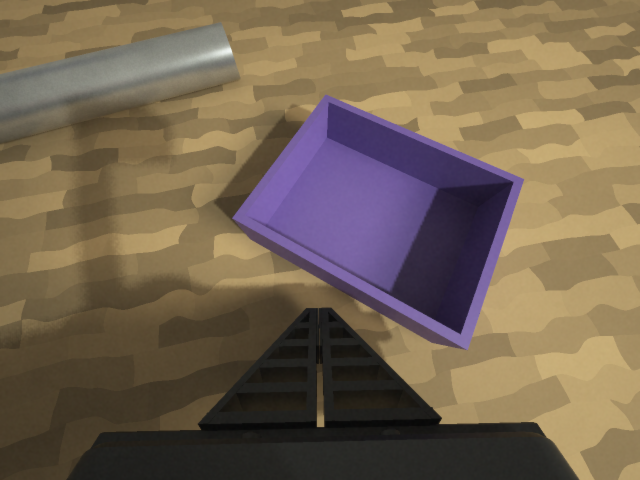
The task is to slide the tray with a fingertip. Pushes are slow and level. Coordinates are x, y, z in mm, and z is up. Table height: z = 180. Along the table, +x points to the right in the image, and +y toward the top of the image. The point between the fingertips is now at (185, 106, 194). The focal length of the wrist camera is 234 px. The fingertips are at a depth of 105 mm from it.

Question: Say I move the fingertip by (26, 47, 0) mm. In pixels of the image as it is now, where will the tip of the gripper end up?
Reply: (369, 219)

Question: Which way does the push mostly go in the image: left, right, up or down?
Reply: up

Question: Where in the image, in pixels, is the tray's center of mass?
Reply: (373, 215)

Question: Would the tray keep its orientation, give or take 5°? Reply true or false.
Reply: true
